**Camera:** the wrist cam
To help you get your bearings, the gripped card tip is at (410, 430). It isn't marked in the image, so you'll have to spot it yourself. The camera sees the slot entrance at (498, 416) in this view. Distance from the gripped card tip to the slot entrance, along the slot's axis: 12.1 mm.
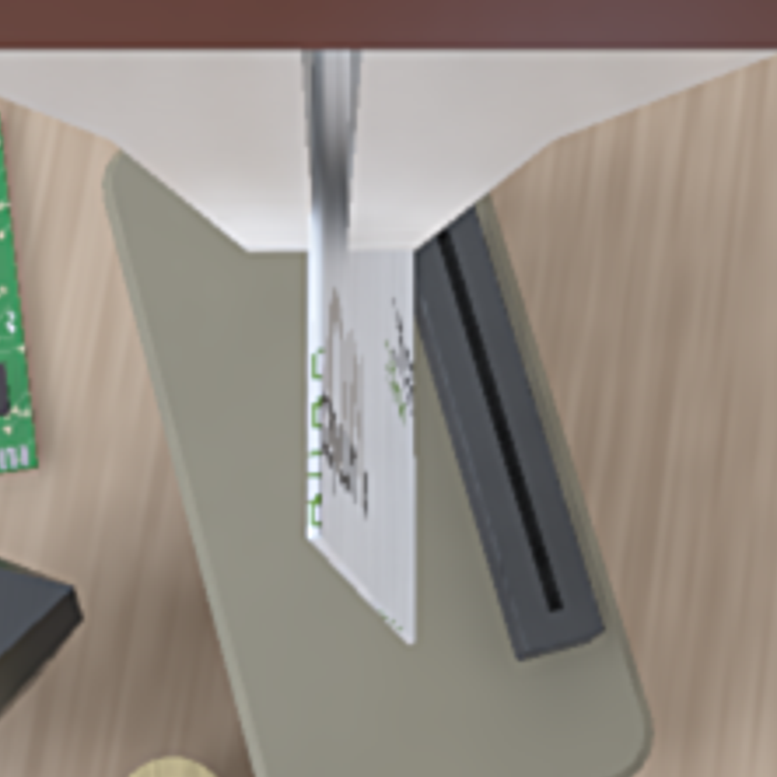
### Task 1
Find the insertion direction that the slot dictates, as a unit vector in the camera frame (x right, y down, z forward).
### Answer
[0.02, 0.16, 0.99]

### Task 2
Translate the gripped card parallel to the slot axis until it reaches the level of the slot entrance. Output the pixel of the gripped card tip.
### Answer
(405, 454)

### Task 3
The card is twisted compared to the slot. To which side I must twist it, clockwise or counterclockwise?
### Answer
Counterclockwise

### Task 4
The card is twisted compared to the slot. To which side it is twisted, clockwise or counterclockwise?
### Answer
Clockwise

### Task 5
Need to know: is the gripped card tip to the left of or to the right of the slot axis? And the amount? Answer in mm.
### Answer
10.3 mm left

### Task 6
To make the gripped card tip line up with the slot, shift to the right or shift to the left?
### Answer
Right

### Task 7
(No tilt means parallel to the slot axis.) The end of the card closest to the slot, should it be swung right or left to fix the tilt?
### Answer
It should be swung left.

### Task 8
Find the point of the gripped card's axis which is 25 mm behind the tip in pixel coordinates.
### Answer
(393, 379)

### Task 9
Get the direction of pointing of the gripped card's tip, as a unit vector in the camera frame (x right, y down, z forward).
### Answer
[0.15, 0.11, 0.98]

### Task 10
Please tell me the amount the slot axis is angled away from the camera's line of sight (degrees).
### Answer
17

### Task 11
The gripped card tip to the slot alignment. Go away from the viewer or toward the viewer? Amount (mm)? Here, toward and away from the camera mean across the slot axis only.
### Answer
9.0 mm away

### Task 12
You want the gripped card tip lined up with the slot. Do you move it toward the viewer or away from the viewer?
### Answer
Away

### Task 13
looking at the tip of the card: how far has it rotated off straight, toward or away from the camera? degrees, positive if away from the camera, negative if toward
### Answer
+5°

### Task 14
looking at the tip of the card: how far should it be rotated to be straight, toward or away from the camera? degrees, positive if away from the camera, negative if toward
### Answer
-5°

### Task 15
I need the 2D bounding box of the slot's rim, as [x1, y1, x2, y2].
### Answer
[435, 230, 563, 610]
